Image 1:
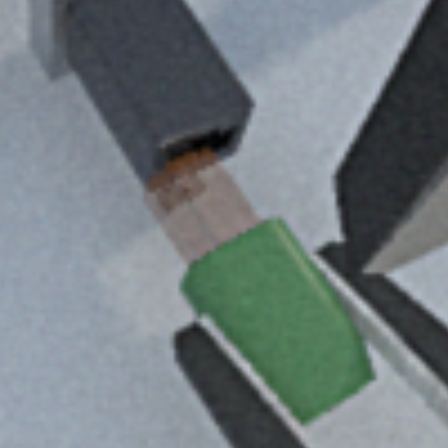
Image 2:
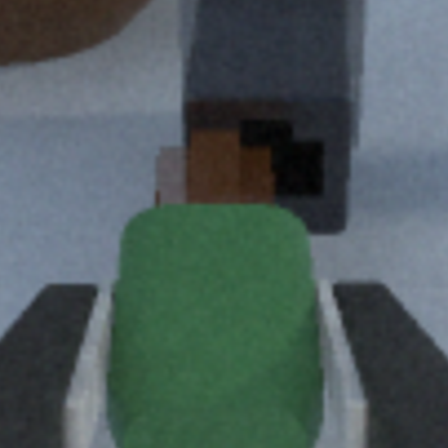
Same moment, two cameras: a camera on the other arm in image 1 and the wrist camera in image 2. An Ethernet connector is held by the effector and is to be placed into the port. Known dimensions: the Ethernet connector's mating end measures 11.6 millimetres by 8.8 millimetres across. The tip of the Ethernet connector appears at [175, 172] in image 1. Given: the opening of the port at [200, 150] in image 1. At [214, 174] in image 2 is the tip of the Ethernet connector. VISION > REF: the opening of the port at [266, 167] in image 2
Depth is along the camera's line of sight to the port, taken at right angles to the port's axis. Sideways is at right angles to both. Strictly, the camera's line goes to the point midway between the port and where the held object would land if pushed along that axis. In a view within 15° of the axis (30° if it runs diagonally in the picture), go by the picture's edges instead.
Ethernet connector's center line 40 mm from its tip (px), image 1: [321, 390]
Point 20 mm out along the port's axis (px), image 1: [266, 257]
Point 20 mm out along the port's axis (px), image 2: [261, 277]
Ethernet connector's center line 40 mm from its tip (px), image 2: [215, 428]
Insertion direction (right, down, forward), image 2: [0.06, -0.50, 0.86]
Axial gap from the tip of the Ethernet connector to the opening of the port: 1.5 mm
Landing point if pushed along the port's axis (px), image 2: [215, 167]
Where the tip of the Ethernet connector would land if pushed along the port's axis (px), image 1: [170, 164]

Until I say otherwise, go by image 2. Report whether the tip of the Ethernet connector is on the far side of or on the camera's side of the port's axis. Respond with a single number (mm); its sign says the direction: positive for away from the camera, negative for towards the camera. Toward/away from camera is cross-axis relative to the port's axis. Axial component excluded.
0.4

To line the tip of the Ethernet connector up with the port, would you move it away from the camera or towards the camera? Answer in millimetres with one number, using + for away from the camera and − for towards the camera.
-0.4

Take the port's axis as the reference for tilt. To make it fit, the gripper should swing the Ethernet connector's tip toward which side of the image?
Right

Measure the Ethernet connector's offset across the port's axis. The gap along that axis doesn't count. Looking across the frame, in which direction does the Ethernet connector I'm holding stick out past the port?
To the left.

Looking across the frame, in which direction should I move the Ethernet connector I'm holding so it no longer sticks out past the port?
To the right.

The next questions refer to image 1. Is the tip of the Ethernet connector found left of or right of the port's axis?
Left

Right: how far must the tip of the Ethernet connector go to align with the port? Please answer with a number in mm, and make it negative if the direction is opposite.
5.1

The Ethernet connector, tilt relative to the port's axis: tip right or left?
Left

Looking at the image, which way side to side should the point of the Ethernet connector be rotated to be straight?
Right
